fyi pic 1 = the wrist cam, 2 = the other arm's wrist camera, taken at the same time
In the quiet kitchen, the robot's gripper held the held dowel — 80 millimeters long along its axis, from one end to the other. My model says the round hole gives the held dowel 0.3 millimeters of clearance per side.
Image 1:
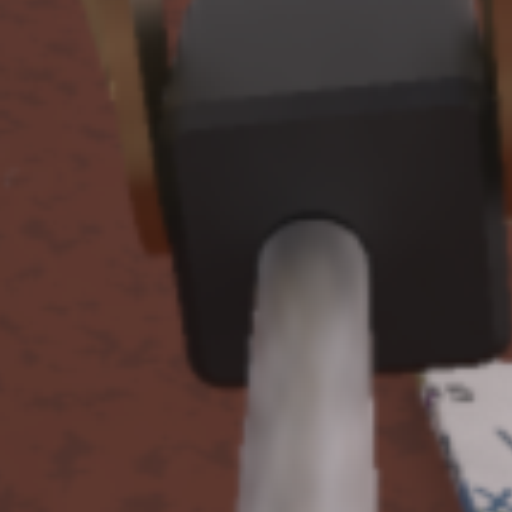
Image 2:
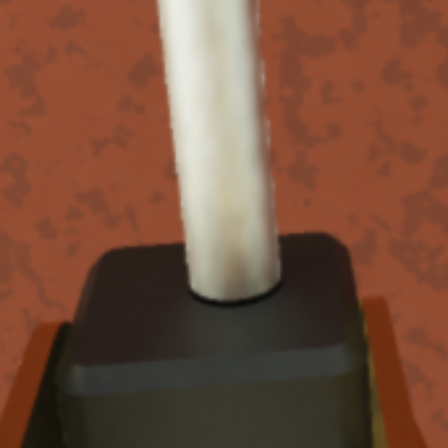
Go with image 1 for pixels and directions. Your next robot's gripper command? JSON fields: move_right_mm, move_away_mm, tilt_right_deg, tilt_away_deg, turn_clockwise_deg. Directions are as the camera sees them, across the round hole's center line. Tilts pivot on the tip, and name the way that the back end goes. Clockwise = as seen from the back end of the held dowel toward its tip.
{"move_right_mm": 0.0, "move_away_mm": 0.0, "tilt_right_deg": 0, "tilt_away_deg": 0, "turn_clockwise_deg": 0}
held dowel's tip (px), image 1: (313, 268)
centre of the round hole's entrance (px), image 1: (313, 265)
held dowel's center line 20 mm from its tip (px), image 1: (310, 367)
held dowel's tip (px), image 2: (235, 276)
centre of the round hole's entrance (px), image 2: (236, 282)
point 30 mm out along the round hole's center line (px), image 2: (210, 26)
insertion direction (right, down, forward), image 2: [0.07, 0.95, 0.32]
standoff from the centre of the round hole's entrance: 0.8 mm
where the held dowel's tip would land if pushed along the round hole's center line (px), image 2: (236, 282)
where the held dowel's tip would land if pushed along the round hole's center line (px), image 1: (313, 265)
